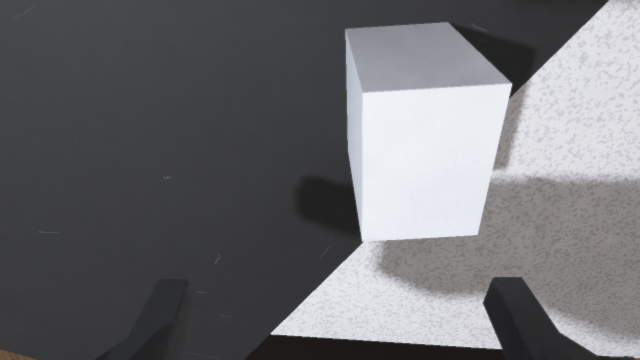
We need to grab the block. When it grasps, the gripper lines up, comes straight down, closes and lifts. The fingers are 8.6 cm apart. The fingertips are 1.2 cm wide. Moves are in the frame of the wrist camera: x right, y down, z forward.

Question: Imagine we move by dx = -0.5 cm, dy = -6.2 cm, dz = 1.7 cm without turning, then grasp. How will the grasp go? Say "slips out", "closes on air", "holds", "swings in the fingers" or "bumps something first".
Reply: bumps something first

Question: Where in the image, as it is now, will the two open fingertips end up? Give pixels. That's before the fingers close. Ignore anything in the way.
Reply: [193, 90] and [451, 92]

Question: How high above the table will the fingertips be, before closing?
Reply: 2.7 cm

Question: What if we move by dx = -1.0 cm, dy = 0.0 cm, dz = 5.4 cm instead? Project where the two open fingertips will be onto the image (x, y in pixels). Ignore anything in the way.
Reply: [209, 256] and [412, 255]

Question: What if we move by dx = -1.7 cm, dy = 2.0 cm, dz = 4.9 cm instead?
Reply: [187, 309] and [396, 307]

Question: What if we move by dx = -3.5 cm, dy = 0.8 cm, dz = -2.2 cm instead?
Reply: [13, 355] and [380, 351]

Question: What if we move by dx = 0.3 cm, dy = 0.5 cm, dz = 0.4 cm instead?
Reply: [207, 306] and [492, 304]

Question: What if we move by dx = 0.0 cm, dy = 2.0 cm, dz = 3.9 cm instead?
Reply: [224, 317] and [445, 315]

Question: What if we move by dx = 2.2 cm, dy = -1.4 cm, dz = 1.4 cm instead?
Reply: [275, 236] and [538, 235]
